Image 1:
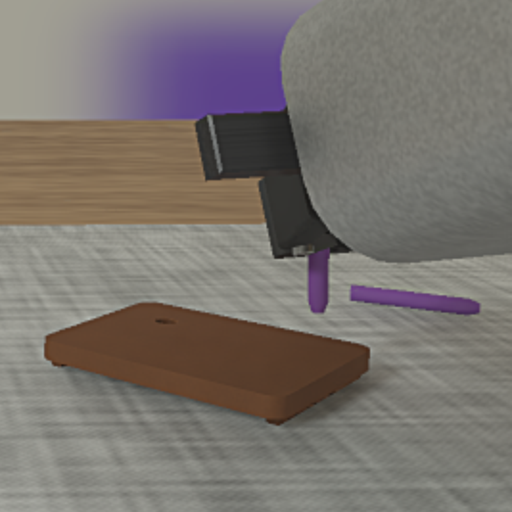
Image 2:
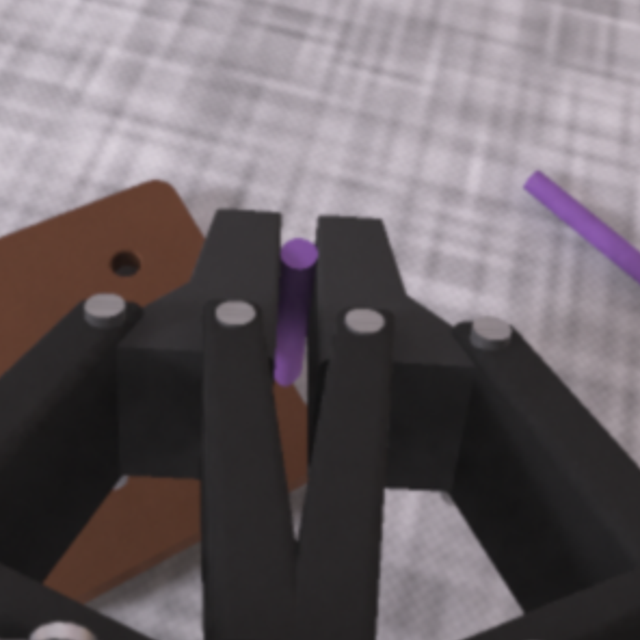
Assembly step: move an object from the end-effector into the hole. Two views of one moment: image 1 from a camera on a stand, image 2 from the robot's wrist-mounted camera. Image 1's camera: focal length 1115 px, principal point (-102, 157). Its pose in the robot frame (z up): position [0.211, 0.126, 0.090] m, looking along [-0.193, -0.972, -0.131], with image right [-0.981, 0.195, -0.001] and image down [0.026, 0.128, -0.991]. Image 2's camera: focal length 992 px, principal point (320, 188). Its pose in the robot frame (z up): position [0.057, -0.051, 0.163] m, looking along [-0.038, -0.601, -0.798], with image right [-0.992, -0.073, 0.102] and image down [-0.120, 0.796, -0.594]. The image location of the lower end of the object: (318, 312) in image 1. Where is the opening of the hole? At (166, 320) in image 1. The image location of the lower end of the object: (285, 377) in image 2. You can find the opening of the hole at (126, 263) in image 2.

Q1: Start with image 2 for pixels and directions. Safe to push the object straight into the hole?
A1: No. Shift the object 27.5 mm left and 26.1 mm to the far side. Then push it straight in.
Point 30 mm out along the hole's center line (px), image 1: (169, 210)
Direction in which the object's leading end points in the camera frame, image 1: [0.03, 0.99, 0.11]
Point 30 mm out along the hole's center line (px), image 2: (115, 161)
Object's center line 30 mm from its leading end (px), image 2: (296, 277)
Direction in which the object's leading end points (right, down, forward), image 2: [-0.08, 0.62, 0.78]
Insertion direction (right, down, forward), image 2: [-0.10, 0.59, 0.80]
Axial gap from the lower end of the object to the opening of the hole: 6.7 mm
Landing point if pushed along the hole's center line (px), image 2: (282, 394)
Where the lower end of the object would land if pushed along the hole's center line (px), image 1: (316, 337)
